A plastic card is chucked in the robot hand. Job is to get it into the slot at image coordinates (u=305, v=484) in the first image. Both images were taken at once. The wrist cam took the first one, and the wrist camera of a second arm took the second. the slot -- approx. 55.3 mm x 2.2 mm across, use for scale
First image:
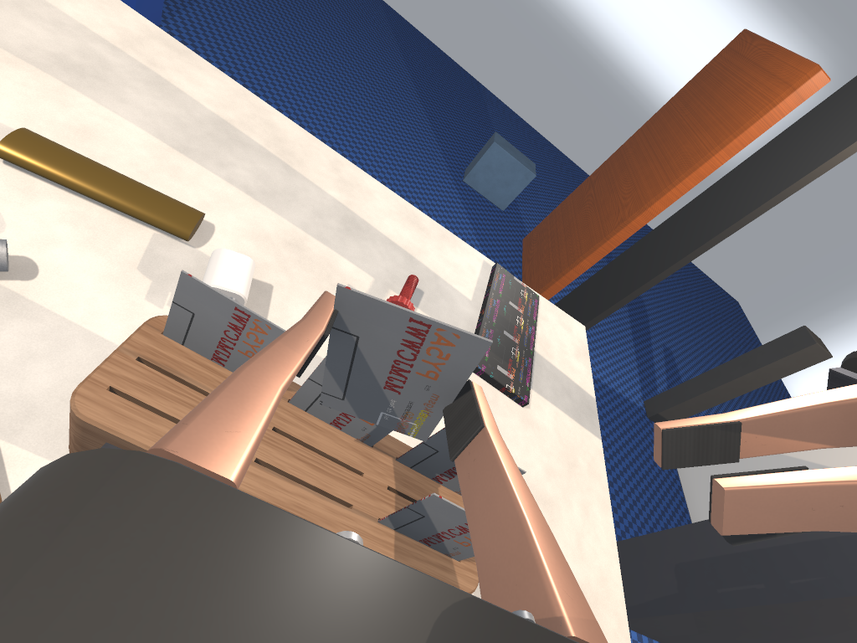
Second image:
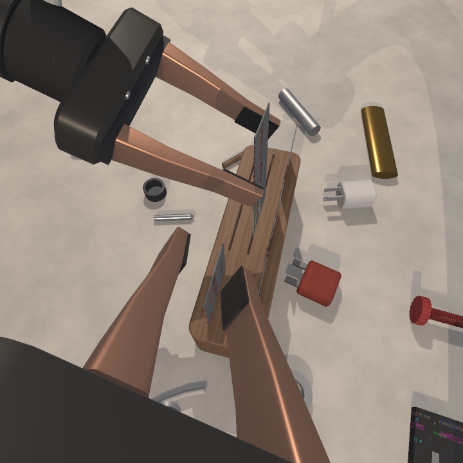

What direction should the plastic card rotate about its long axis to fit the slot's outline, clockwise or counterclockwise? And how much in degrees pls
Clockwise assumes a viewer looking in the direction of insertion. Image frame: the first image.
clockwise, 1°
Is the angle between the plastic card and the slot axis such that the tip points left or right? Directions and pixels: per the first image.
right
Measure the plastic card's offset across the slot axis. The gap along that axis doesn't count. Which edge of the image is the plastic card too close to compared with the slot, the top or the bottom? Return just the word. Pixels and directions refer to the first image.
top
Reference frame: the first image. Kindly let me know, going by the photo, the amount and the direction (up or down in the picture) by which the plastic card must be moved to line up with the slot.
Down, 19.4 mm
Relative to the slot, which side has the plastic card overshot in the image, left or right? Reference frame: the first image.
Right
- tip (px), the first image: [373, 422]
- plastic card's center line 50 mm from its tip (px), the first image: [393, 369]
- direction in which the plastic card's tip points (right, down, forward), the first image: [-0.26, 0.60, 0.76]
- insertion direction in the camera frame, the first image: [-0.55, 0.54, 0.64]
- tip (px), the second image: [259, 214]
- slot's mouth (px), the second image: [236, 225]
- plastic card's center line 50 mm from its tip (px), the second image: [261, 164]
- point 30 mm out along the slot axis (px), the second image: [236, 209]
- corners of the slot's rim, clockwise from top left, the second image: [241, 202], [243, 203], [230, 250], [228, 249]
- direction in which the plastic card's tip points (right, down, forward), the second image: [0.03, 0.72, 0.69]
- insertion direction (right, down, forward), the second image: [0.00, 0.47, 0.88]
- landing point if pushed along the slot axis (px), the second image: [256, 238]
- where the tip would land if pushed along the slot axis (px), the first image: [335, 453]
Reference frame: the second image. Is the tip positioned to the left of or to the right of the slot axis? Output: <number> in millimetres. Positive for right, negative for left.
20.3
